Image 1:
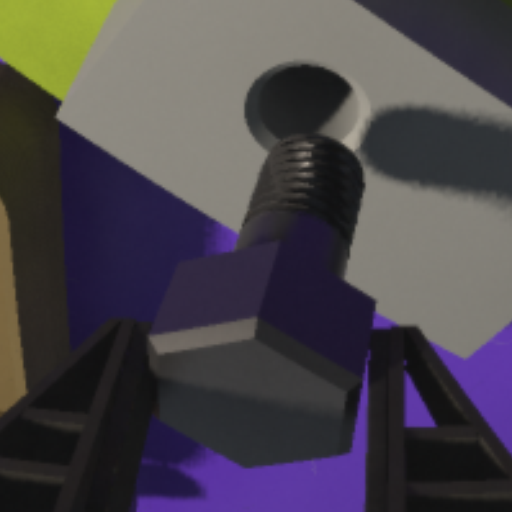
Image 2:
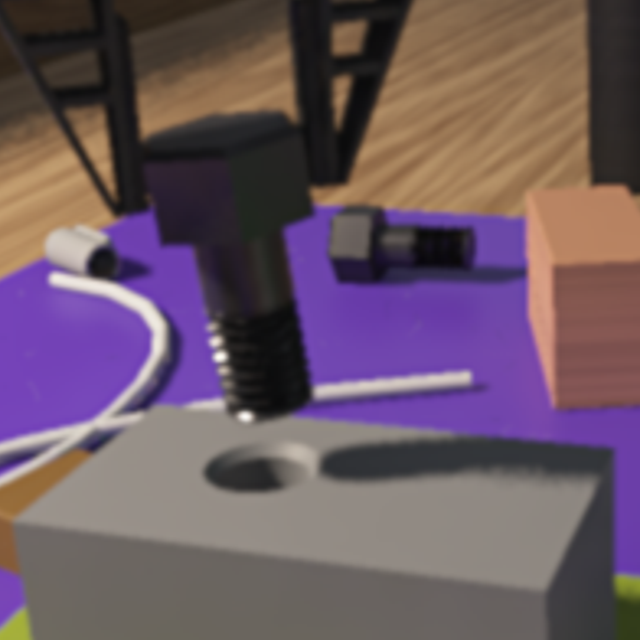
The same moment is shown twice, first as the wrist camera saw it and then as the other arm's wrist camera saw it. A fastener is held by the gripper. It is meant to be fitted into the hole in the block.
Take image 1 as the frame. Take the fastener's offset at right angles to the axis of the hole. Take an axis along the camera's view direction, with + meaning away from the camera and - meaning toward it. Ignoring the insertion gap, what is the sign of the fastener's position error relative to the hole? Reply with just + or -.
+
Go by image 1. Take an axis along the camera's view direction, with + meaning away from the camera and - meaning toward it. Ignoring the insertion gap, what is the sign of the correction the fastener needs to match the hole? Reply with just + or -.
-
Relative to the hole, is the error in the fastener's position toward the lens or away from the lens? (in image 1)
Away from the lens
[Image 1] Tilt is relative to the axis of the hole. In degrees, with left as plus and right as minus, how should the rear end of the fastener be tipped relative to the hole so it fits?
-5°
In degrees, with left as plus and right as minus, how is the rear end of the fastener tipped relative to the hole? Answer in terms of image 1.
+5°
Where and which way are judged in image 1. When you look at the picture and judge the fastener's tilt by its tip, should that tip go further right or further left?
The tip should go further left.
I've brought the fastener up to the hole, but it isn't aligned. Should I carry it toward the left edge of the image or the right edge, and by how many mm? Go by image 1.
The left edge, 2.3 mm
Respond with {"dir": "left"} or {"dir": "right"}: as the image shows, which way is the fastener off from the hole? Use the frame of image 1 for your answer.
{"dir": "right"}
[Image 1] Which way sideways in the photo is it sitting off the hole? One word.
right
